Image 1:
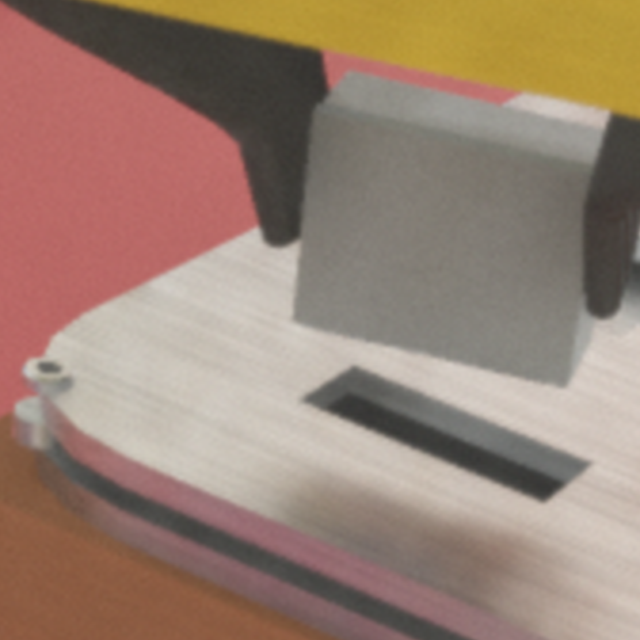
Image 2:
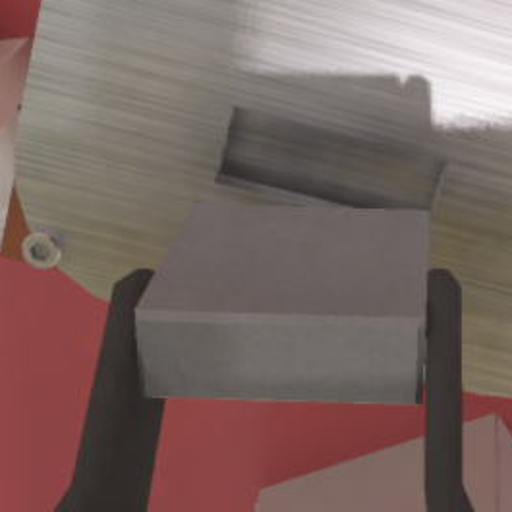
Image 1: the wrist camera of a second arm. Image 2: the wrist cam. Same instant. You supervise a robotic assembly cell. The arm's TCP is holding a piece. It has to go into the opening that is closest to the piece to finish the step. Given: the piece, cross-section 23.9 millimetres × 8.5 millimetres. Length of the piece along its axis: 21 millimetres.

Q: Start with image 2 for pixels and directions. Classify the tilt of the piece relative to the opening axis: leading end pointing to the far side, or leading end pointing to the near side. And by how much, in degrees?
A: near side, 4 deg
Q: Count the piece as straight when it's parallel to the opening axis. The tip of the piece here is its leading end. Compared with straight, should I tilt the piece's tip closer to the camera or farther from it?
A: Farther from the camera.
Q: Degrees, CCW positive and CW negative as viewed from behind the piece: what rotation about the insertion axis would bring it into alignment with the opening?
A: -14°
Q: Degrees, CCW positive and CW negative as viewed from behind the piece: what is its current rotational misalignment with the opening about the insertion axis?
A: 14°
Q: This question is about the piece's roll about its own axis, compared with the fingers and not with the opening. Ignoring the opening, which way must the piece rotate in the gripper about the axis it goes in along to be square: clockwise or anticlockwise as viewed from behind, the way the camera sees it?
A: anticlockwise
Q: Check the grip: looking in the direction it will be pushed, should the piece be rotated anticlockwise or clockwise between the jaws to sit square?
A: It should be rotated anticlockwise between the jaws.
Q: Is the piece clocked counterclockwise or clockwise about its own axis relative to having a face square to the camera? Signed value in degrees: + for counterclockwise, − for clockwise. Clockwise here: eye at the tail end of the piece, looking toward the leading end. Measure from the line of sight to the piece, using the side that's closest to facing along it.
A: +14
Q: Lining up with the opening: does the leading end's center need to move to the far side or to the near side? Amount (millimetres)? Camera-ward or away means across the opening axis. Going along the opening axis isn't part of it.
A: near side, 3.6 mm
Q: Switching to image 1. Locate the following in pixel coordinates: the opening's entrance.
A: [445, 432]
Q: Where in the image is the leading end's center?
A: [442, 338]
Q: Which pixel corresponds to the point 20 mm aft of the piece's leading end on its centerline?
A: [470, 124]
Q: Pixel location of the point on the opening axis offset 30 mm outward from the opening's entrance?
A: [503, 117]
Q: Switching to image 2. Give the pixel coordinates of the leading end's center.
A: [312, 241]
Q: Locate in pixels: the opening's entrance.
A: [331, 172]
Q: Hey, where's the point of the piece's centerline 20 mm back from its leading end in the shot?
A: [281, 358]
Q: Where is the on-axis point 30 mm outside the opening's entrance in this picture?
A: [301, 305]
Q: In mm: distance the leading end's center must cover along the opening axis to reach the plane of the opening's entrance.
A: 10.6 mm
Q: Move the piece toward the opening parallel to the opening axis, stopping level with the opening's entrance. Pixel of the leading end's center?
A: [322, 200]
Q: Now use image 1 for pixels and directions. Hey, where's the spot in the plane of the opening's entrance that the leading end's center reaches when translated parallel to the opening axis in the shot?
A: [423, 446]
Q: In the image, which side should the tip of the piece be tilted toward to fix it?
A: Left
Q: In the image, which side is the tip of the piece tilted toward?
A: Right
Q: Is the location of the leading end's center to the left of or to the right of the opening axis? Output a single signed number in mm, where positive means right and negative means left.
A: -1.7
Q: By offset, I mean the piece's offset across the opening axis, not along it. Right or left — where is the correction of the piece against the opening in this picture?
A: Right
